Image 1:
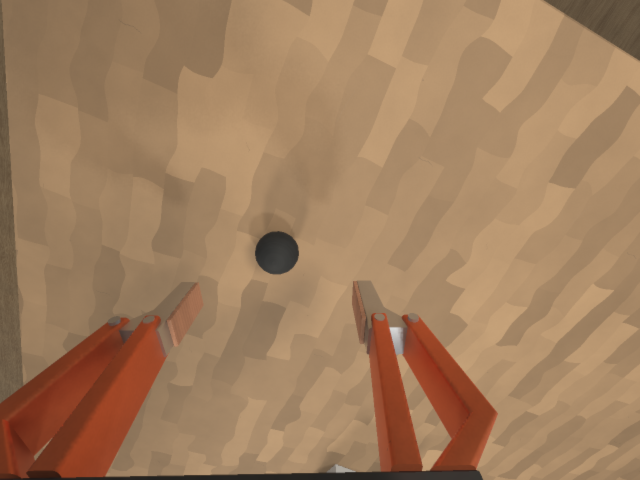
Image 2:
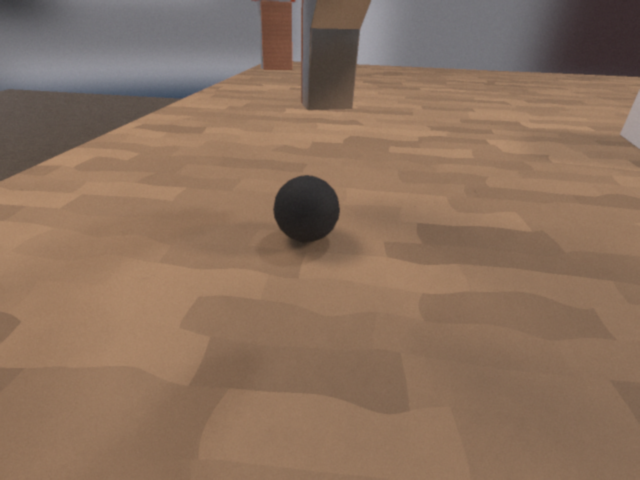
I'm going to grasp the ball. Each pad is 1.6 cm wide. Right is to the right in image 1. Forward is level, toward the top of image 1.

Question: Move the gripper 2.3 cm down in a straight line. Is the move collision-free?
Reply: Yes.
